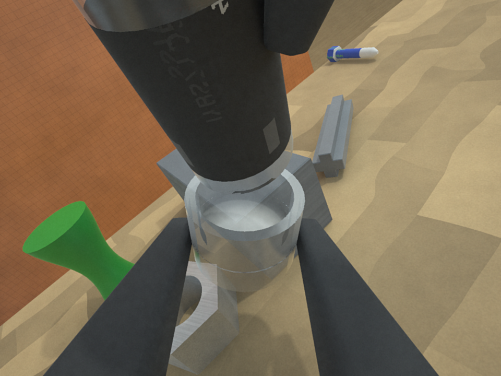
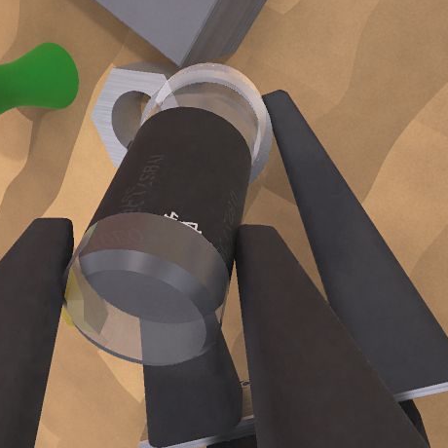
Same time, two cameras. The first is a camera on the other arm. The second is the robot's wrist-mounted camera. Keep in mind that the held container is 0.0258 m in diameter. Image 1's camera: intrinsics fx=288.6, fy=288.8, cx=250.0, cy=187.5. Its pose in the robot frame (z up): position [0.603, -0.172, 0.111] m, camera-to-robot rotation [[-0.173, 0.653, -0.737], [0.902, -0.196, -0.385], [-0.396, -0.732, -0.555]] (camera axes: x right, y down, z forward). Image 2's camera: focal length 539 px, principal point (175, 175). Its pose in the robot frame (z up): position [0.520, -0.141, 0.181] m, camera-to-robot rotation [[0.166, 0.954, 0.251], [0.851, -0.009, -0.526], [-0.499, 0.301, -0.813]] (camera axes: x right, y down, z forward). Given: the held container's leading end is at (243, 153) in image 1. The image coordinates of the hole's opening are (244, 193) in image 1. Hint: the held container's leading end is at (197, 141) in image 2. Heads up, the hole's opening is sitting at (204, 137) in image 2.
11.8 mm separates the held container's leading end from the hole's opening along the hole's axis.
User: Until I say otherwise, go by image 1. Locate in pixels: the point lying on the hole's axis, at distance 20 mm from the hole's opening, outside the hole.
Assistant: (245, 129)
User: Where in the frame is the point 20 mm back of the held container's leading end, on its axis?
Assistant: (218, 92)
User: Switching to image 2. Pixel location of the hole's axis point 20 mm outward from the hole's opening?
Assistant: (200, 156)
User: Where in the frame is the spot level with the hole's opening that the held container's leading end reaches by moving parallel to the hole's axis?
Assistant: (200, 131)
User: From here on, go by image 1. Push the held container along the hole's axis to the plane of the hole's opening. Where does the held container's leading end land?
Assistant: (242, 188)
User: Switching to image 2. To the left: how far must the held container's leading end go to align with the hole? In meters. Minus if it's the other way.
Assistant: -0.001
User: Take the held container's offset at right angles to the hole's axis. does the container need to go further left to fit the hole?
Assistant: no
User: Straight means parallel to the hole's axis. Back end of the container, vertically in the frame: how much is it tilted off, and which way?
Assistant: 21°, down
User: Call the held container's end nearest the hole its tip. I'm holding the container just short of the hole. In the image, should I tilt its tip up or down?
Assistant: Down
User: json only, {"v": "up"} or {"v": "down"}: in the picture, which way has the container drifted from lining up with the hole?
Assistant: {"v": "up"}
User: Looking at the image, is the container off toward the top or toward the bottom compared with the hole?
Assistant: It's off toward the top of the image.
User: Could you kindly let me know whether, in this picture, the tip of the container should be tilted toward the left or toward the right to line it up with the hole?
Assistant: The tip should be tilted toward the left.
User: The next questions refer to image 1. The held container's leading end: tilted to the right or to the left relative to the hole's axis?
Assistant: Right
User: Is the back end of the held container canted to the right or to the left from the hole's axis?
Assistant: Left
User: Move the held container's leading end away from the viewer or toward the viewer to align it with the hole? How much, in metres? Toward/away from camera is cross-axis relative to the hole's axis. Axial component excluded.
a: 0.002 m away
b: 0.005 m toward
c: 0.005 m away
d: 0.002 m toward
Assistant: d
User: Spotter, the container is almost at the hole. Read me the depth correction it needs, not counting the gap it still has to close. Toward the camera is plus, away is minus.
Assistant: +2 mm
